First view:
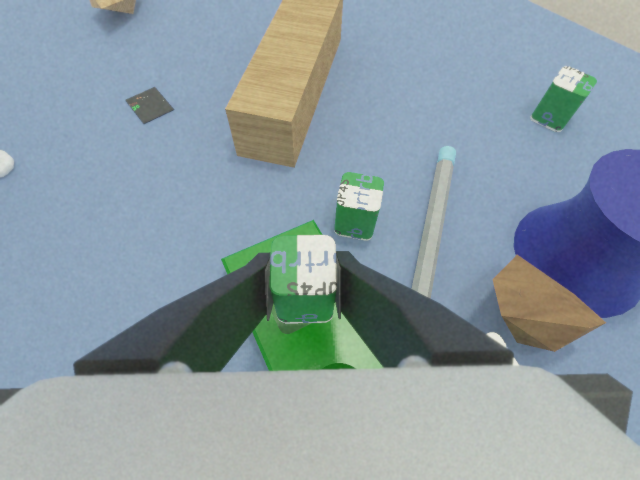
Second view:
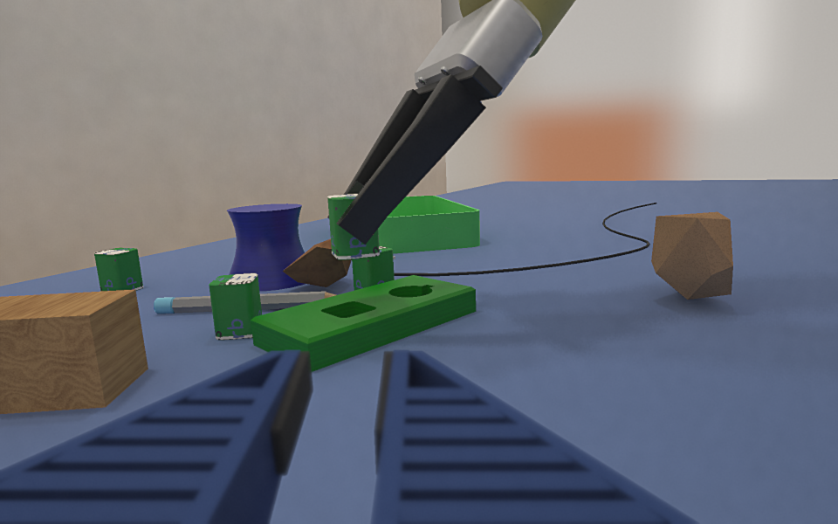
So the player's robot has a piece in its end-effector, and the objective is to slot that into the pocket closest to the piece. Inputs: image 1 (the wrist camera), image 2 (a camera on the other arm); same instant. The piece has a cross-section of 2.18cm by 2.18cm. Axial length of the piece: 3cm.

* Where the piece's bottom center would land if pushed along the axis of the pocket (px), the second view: (358, 305)

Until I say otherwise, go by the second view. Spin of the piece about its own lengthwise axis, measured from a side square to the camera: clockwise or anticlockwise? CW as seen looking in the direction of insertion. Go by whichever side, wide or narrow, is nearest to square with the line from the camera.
Anticlockwise
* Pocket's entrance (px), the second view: (348, 309)
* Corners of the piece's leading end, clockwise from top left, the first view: (279, 273), (330, 272), (332, 321), (278, 322)
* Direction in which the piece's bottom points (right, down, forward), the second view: [0.04, 0.98, 0.21]
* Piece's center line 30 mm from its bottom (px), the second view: (351, 196)

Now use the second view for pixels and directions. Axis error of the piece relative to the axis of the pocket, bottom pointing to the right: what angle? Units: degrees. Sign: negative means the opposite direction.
0
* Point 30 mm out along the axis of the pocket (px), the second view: (344, 251)

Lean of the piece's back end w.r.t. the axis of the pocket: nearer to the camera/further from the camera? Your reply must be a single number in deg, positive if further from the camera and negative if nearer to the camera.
0

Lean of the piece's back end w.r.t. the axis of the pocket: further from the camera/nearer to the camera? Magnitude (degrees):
0°
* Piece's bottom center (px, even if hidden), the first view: (305, 296)
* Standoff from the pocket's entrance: 27 mm
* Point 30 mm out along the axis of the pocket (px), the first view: (292, 278)
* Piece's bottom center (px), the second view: (355, 254)
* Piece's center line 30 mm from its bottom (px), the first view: (303, 263)
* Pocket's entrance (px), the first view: (295, 304)

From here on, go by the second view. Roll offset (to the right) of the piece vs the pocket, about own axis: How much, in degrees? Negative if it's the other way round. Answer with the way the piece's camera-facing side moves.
-26

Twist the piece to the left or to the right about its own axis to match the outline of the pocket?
Right

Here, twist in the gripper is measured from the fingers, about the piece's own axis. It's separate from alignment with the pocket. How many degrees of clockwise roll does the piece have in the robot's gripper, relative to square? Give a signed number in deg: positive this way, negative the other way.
0

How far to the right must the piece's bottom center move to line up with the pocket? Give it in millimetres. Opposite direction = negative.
-5

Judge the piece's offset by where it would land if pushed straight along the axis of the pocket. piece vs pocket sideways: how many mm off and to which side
5 mm, right
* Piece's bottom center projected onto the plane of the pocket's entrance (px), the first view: (306, 317)

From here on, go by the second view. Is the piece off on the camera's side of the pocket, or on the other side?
the other side
